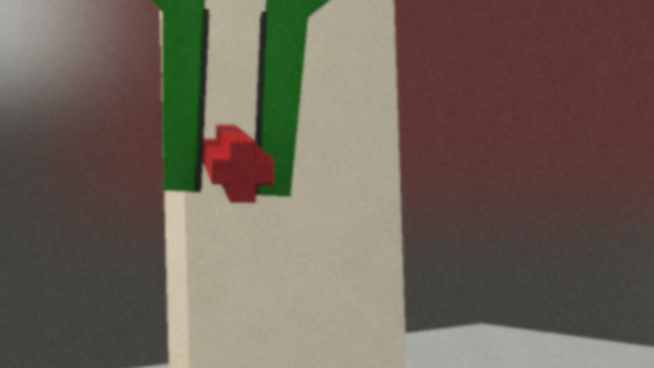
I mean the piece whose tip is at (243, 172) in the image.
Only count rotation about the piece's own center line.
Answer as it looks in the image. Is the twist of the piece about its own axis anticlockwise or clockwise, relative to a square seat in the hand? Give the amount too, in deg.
anticlockwise, 2°
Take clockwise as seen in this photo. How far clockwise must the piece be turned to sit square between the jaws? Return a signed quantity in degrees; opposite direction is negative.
+2
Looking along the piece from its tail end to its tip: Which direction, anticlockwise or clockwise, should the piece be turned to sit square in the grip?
anticlockwise
